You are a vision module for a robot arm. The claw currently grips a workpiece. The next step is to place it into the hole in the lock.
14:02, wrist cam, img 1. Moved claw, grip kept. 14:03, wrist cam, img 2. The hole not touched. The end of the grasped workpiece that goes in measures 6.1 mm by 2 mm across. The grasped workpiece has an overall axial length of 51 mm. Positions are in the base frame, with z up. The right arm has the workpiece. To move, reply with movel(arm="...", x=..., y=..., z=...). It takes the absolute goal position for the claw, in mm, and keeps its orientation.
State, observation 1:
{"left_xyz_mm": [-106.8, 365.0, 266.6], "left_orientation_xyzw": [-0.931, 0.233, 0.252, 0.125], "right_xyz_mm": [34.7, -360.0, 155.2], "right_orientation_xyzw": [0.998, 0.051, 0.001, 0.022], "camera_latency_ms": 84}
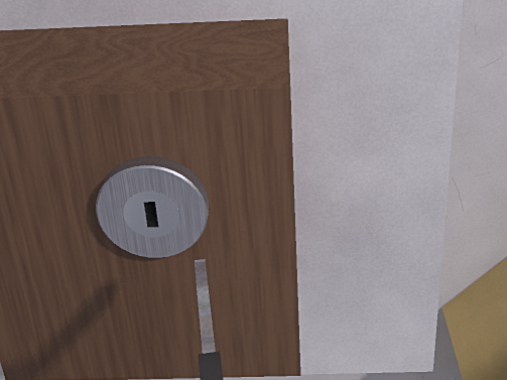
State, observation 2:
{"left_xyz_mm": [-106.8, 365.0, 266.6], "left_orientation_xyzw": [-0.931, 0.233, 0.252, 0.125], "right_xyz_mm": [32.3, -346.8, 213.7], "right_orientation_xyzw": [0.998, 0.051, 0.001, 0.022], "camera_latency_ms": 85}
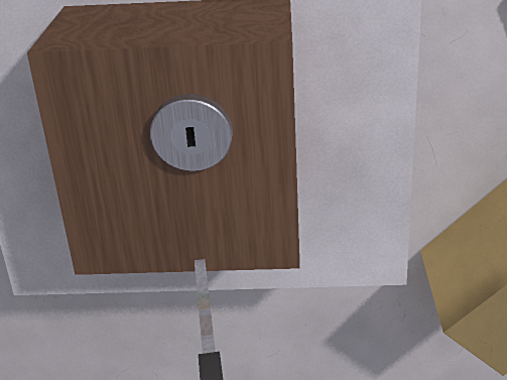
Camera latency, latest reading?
85 ms
